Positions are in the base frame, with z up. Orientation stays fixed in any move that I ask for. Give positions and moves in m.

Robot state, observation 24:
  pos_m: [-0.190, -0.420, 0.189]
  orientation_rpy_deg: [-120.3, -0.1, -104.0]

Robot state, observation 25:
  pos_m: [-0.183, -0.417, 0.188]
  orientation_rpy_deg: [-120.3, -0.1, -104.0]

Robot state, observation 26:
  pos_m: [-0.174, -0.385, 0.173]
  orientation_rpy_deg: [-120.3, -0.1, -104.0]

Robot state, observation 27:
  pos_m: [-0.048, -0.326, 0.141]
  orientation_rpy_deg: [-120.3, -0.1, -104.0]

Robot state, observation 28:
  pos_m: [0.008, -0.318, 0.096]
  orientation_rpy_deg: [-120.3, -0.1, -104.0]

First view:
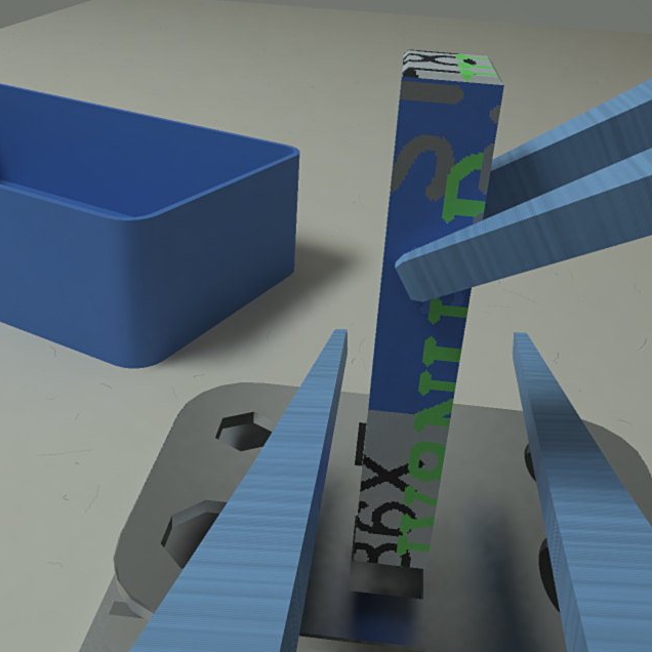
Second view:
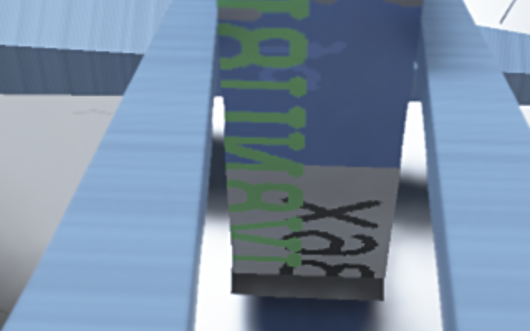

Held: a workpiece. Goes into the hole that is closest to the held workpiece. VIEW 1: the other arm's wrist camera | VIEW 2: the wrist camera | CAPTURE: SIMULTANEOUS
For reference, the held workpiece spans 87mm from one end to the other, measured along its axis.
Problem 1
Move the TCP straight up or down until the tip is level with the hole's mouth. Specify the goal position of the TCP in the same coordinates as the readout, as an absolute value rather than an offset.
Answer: [0.008, -0.318, 0.090]
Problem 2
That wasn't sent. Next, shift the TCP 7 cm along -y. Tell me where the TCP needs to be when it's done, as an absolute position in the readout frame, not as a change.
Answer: [0.008, -0.388, 0.096]
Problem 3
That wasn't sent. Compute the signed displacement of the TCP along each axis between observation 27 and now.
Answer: [0.056, 0.008, -0.045]
